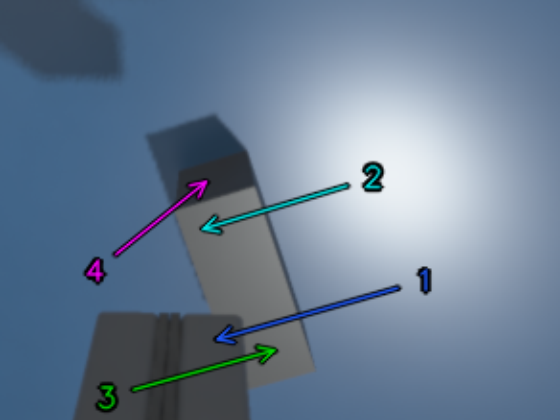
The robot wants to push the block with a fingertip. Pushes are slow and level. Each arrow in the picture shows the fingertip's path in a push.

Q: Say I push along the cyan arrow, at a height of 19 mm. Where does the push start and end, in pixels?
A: From (347, 185) to (203, 228)

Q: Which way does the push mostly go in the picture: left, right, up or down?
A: left

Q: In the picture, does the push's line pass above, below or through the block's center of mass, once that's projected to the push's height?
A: Above it

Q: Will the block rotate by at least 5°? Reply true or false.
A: true
